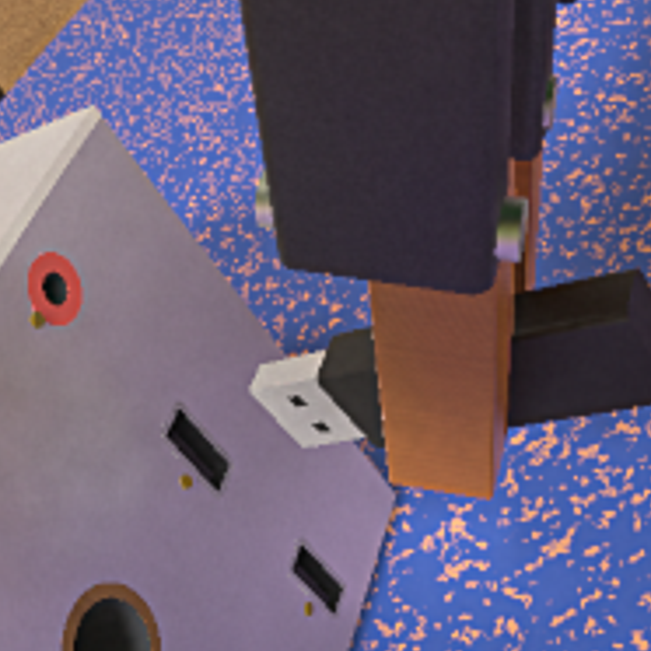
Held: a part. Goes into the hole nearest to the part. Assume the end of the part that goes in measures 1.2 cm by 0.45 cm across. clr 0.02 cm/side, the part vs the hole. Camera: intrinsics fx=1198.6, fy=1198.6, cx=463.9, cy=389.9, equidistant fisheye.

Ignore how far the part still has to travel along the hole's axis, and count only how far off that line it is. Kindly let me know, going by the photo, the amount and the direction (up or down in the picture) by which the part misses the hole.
Up, 4.0 mm
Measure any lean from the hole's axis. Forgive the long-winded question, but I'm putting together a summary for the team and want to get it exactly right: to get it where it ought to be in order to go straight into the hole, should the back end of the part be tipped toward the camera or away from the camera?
Away
